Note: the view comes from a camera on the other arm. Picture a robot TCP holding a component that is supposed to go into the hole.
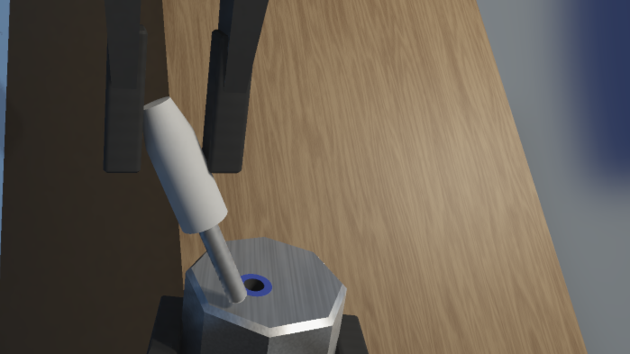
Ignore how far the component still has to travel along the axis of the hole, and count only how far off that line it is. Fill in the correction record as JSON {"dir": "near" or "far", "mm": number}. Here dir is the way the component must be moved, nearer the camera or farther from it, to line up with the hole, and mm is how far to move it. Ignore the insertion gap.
{"dir": "far", "mm": 7.9}

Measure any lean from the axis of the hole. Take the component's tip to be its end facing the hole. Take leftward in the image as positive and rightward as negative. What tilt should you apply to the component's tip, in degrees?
27°

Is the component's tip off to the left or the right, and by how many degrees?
The right, 27°

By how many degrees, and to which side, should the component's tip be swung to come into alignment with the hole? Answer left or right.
27 degrees, left

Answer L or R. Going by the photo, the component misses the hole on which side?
L

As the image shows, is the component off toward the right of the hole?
No
